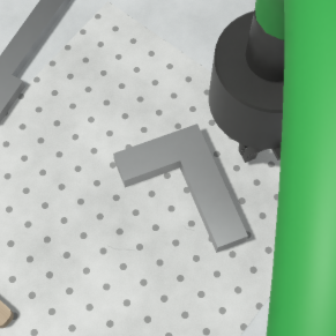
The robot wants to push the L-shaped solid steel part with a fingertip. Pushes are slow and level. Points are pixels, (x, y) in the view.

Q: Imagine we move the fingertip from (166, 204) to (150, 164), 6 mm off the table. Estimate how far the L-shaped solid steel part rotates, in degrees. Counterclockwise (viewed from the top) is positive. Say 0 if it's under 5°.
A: -11
